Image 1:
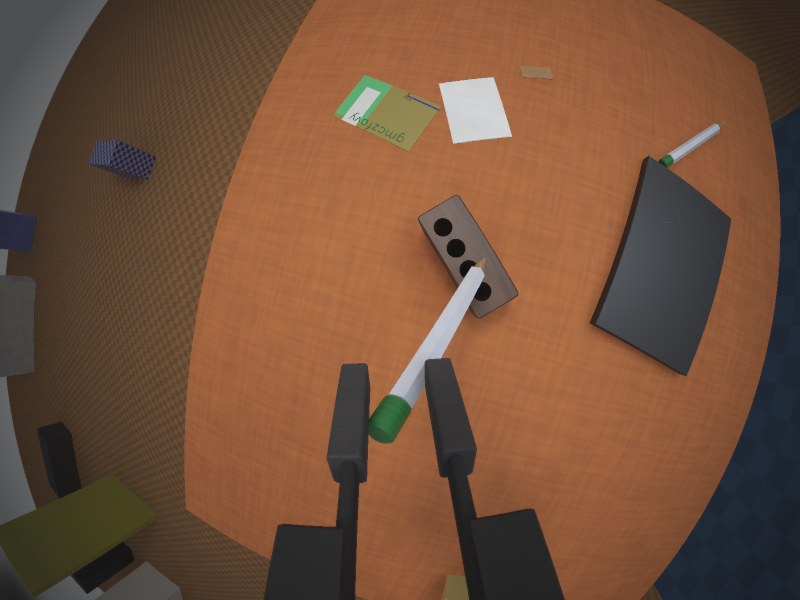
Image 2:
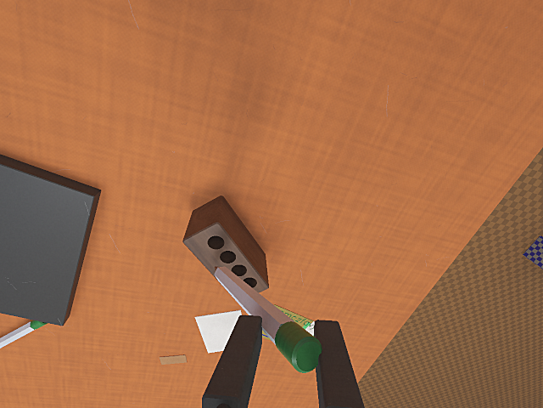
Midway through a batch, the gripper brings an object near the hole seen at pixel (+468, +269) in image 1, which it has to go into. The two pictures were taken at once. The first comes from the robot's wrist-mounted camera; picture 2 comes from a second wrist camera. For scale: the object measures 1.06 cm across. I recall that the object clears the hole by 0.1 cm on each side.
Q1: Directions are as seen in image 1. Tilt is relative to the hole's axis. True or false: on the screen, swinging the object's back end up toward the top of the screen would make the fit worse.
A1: False
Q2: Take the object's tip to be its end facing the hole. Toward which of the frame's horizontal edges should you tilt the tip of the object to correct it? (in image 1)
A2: Toward the bottom edge
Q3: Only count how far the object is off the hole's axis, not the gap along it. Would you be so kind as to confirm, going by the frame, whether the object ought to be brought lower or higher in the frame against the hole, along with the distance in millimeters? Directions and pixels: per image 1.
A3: Lower, 6.6 mm
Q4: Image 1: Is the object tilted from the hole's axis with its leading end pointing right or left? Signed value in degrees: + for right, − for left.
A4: 17.5
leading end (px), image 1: (484, 259)
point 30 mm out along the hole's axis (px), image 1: (471, 265)
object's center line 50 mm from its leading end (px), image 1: (463, 295)
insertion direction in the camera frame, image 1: [0.16, -0.01, 0.99]
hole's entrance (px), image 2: (227, 257)
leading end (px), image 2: (215, 267)
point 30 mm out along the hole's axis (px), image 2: (225, 285)
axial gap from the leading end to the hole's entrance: 3.6 mm
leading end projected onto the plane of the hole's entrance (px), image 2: (215, 264)
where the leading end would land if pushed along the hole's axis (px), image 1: (484, 259)
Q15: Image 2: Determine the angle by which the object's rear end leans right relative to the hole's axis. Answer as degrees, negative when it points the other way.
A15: 13.4
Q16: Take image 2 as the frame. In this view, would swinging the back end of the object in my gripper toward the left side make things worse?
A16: No
